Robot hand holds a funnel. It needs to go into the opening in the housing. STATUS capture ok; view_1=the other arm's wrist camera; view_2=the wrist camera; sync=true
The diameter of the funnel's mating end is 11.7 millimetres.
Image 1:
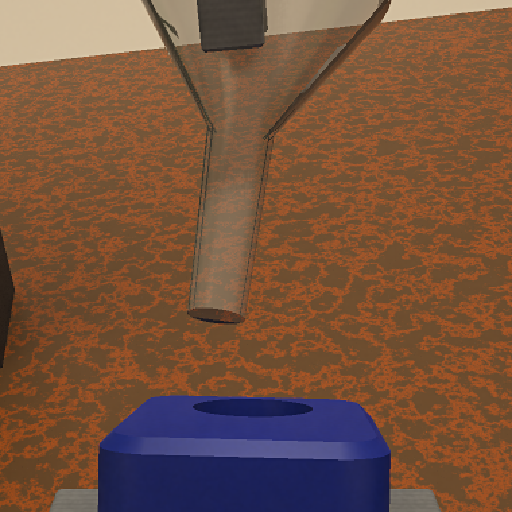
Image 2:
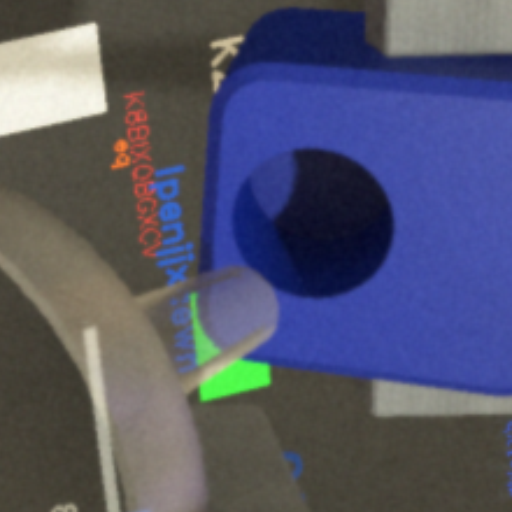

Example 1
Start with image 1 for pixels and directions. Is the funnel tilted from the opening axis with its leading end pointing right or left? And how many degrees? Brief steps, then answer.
Leading end at [216, 316]
30 mm back along its center line: [238, 147]
If it were straight, that would be at [219, 129]
The difference has a component of 19.4 px right
At about 6.04 px/mm, that's 19.4 / 6.04 = 3.2 mm
Its tail end leans asin(3.2 / 30) = 6° that way, so its leading end points left
Final answer: left, 6 degrees
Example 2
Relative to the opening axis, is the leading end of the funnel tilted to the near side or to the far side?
near side
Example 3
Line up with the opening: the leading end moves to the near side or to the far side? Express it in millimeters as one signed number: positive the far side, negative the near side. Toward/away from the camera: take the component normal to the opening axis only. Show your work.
Image 1: leading end at [216, 316], opening at [252, 407]
Image 2: leading end at [238, 306], opening at [311, 224]
Let g be the gap along the axis, d the offset away from image 1's camera, and s the offset to the right in image 1
s ≈ -6.0 mm
In image 1 it looks 14.4 mm out along the axis: 0.99 g + 0.15 d = 14.4
In image 2 it looks -6.2 mm across the axis (right is positive): -0.99 d - 0.14 s = -6.2
Solving: g = 13.5 mm, d = 7.1 mm
Final answer: -7.1
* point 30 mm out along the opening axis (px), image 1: [255, 211]
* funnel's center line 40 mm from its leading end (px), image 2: [62, 394]
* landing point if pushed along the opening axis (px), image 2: [249, 268]
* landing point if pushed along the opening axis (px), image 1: [214, 400]
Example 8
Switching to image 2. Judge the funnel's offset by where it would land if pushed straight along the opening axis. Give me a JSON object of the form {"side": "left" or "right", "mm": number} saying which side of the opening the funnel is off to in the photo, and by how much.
{"side": "left", "mm": 5.8}
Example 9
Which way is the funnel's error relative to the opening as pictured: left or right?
Left
